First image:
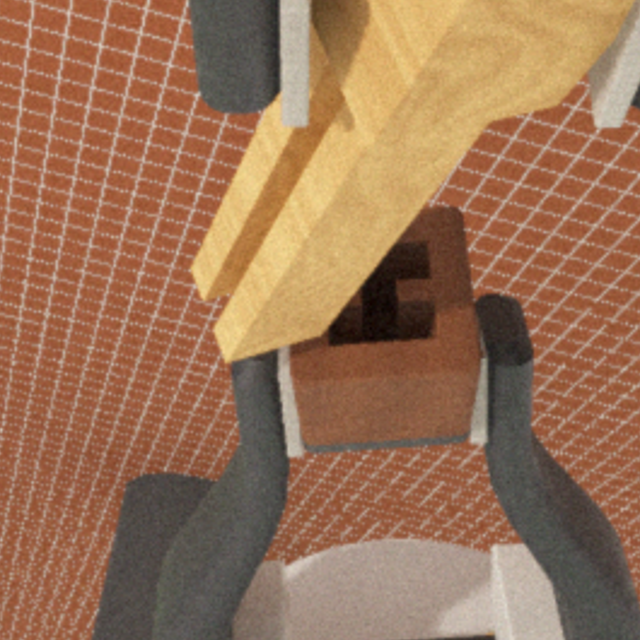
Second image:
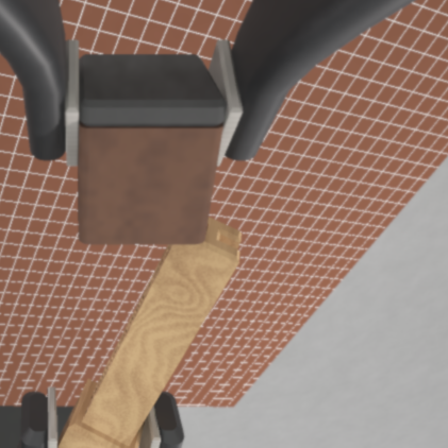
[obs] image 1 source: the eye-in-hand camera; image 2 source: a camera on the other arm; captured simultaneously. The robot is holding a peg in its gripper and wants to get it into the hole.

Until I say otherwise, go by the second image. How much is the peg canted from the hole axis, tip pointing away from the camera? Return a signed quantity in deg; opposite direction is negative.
7
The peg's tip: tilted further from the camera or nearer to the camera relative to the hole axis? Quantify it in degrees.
further, 7 degrees
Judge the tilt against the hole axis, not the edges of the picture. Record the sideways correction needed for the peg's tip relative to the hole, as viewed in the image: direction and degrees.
Left, 17°
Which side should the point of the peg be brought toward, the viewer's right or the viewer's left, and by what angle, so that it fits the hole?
The viewer's left, 17°
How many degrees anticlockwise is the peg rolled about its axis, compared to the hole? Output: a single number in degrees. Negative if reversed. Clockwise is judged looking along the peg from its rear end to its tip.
19
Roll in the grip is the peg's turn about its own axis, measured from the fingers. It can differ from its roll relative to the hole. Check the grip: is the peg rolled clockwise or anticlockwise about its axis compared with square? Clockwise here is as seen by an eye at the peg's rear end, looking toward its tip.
anticlockwise
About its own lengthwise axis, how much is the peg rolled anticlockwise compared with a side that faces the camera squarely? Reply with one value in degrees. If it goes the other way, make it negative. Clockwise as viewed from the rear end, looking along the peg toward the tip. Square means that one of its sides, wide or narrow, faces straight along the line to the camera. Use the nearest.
-8
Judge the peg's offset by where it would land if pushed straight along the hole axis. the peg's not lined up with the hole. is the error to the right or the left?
to the right
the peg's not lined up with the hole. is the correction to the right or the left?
to the left
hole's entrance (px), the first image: (379,291)
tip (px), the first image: (254,304)
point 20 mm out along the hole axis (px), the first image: (378,208)
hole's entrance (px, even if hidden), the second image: (136,209)
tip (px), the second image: (212,231)
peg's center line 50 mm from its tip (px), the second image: (116,405)
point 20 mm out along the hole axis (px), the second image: (130,291)
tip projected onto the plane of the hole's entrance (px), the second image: (215,216)
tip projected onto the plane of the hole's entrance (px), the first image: (257,316)
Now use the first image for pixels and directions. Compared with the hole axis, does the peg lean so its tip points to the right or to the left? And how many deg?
left, 18 degrees
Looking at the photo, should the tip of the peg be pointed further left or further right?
It should be pointed further right.
